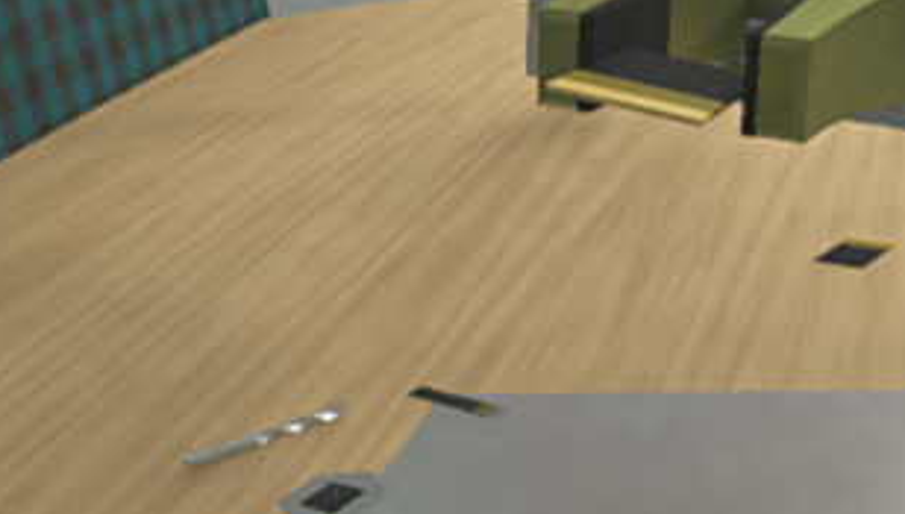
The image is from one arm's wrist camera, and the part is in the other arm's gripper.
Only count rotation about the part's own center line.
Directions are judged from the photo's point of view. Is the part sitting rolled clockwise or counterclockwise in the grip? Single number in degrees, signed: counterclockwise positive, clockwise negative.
-5
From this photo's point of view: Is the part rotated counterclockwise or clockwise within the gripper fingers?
clockwise
